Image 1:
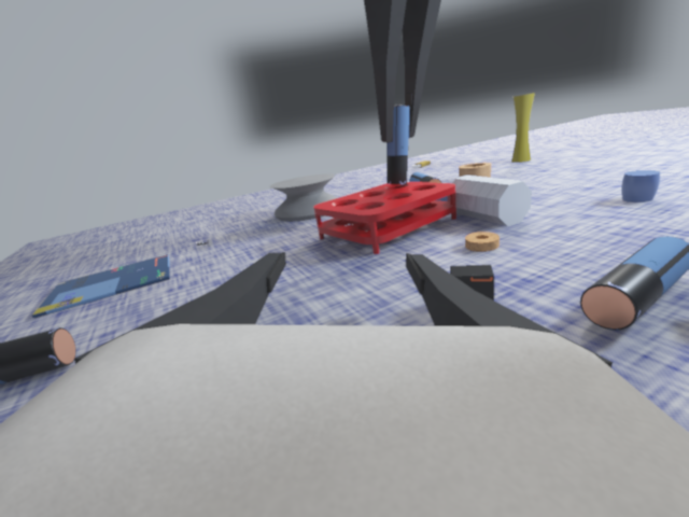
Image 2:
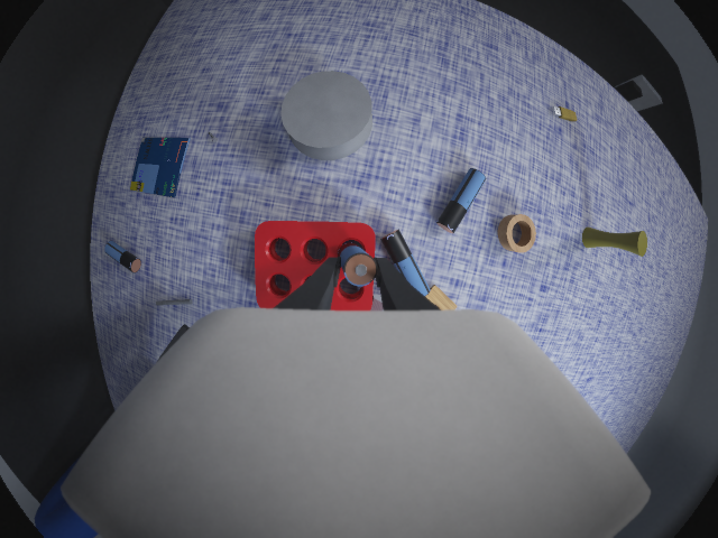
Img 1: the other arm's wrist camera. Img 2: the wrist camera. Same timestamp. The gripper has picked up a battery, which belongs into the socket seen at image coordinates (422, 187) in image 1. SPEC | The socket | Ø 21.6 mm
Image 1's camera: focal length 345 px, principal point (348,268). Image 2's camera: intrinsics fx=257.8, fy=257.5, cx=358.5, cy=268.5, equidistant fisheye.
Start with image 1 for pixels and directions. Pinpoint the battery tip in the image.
(396,183)

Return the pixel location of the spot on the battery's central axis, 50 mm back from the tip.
(397,129)

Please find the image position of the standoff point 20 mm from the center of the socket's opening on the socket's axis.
(421,165)

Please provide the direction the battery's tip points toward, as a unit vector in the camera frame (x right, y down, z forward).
[0.03, 0.94, 0.33]

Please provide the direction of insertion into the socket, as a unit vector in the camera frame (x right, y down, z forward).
[0.15, 0.91, 0.38]

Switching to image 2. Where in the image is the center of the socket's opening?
(350,288)

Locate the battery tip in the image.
(349,254)

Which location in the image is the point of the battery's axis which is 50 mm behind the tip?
(356,264)

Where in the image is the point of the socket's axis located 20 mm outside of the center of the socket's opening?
(349,294)

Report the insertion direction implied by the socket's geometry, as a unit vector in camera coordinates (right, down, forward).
[-0.01, -0.16, 0.99]

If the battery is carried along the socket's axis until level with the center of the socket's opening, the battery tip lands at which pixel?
(349,254)

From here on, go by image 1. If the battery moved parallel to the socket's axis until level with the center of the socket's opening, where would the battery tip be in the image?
(397,186)

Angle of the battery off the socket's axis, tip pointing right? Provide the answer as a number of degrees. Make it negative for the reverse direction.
-6

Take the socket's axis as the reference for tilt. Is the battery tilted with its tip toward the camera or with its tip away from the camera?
It's tilted 4° with its tip toward the camera.

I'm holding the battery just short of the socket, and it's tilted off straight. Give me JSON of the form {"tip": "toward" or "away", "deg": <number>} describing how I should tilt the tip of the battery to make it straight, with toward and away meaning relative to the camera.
{"tip": "away", "deg": 4}

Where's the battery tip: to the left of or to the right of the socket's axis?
Left

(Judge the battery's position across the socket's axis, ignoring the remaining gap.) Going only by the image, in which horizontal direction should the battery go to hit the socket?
Rightward

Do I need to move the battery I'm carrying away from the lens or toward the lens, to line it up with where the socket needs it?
I need to move it toward the lens.

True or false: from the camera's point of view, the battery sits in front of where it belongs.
False

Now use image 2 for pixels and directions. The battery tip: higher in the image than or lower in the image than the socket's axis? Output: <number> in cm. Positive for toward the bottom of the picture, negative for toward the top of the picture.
-3.16

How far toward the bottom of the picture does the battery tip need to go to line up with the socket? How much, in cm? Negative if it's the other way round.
+3.16

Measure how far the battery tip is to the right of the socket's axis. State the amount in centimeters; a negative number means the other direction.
-0.02
